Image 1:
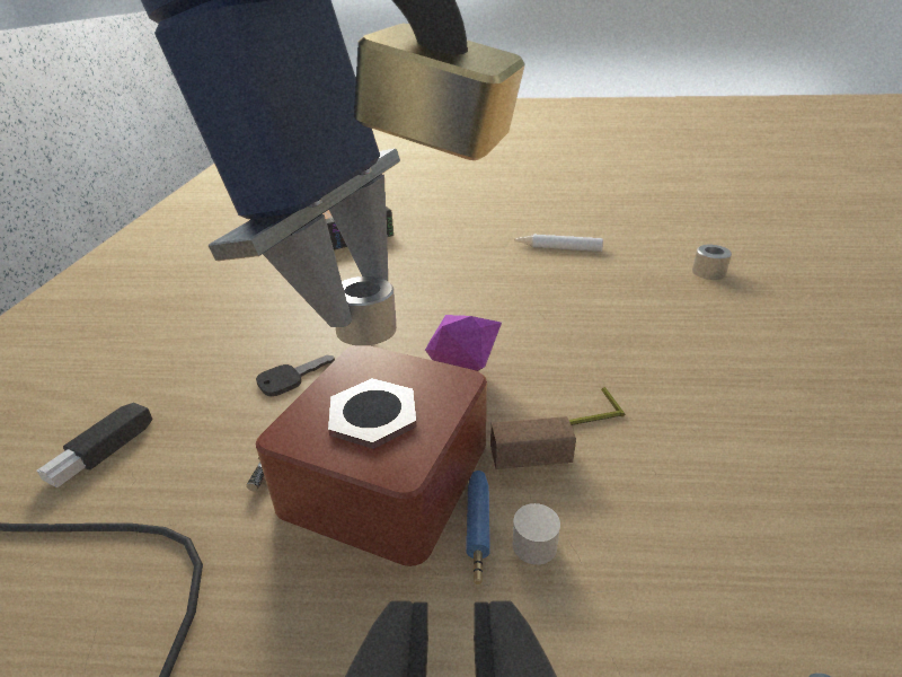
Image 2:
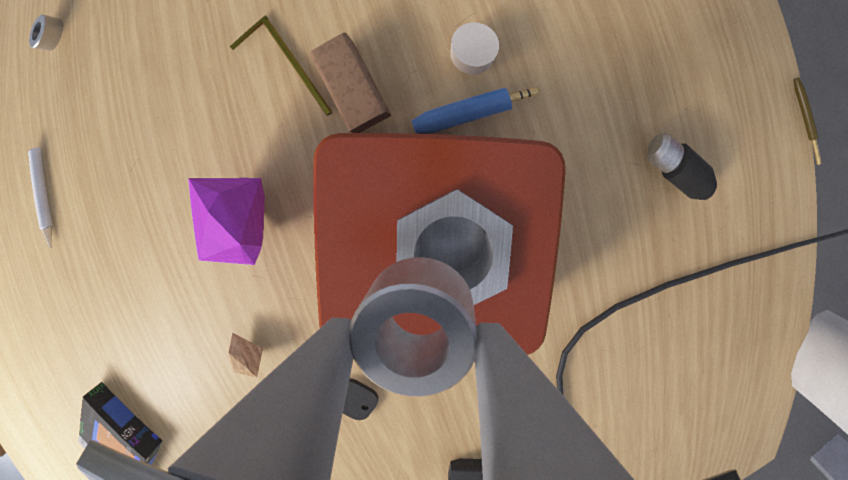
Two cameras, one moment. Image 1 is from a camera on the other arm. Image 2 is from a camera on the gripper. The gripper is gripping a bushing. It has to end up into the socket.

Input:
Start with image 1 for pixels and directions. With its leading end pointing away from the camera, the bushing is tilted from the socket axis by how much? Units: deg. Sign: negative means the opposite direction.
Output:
-2

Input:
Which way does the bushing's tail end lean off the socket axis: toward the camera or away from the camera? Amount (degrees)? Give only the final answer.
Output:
away, 2°

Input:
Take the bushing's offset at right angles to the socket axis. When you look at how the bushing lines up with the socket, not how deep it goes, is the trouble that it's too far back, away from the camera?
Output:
Yes

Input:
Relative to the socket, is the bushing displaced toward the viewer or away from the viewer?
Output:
Away from the viewer

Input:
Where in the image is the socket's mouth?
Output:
(372, 408)

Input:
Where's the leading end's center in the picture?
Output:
(366, 329)

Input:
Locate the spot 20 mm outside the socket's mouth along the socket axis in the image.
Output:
(367, 371)

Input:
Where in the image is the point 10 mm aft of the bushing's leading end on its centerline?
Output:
(364, 308)

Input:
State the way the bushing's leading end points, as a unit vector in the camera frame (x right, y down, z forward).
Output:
[0.01, 0.85, 0.53]

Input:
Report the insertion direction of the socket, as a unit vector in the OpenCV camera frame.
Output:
[0.02, 0.83, 0.55]

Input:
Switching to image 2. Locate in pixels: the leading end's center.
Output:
(420, 308)

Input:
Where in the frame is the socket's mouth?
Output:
(453, 255)

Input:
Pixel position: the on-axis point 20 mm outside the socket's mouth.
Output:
(456, 275)

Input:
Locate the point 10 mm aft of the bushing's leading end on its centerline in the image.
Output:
(416, 326)

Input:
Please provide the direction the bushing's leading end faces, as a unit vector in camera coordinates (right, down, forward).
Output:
[0.08, -0.22, 0.97]

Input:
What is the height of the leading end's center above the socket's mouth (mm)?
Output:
34.6 mm

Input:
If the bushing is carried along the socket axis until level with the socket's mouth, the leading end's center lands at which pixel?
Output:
(426, 266)

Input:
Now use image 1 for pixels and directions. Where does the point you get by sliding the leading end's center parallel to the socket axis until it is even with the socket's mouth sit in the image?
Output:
(374, 394)
